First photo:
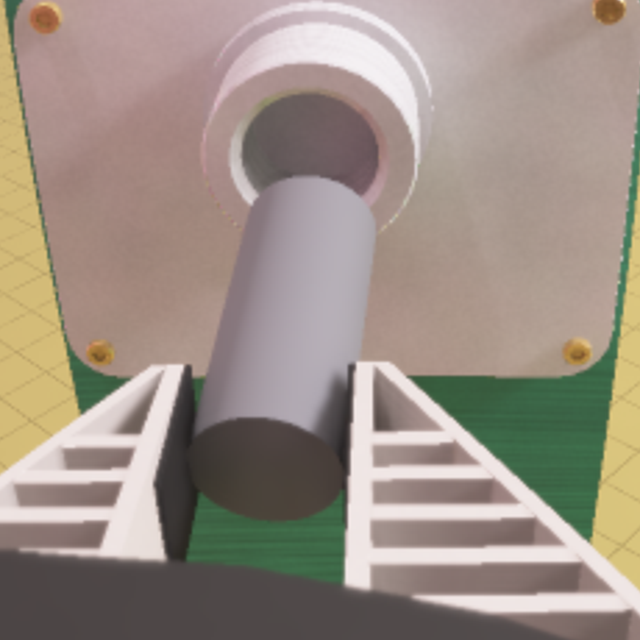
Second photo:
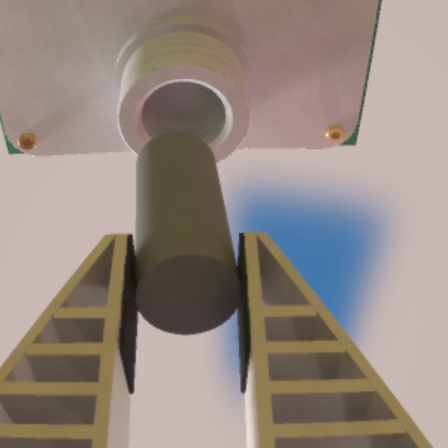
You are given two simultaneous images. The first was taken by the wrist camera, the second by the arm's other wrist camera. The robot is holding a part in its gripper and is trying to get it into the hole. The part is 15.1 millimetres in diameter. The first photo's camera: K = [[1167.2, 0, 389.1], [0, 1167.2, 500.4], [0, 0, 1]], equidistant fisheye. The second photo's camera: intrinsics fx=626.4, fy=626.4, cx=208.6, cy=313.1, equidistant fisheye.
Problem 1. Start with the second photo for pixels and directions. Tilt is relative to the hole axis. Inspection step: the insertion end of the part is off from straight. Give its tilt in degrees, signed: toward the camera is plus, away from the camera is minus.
-9.4°
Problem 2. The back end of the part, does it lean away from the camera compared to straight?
No
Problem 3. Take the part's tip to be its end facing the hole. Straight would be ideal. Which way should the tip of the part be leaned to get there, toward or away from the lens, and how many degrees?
Toward the lens, 9.4°
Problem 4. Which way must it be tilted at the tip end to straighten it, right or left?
right
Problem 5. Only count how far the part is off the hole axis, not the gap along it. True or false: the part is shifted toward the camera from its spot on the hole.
True
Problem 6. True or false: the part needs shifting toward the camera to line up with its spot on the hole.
False
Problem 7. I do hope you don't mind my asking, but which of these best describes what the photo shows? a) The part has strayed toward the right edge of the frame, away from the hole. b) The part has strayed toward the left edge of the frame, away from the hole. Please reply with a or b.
b
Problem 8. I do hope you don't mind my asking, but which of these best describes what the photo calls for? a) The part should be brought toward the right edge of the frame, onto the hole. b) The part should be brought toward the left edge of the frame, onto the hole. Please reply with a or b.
a
